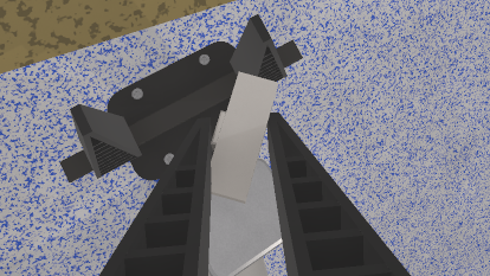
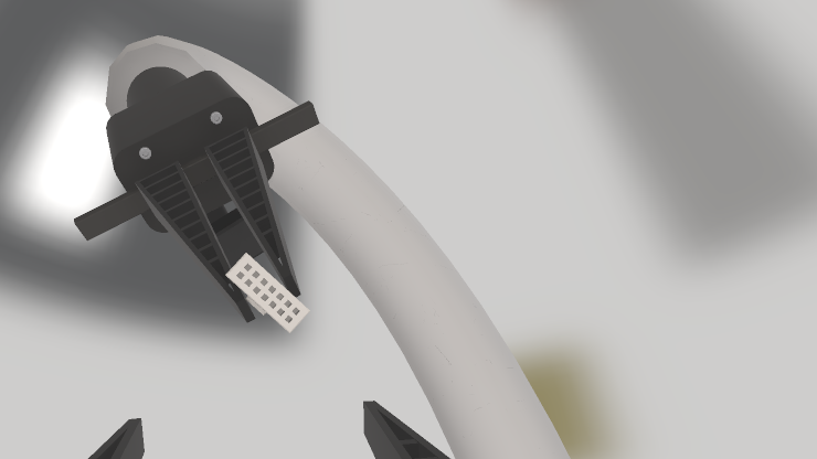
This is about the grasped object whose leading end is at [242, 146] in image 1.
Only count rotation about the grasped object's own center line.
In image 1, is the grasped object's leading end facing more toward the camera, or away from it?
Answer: away
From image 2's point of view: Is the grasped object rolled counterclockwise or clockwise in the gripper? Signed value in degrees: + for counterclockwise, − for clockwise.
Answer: 20
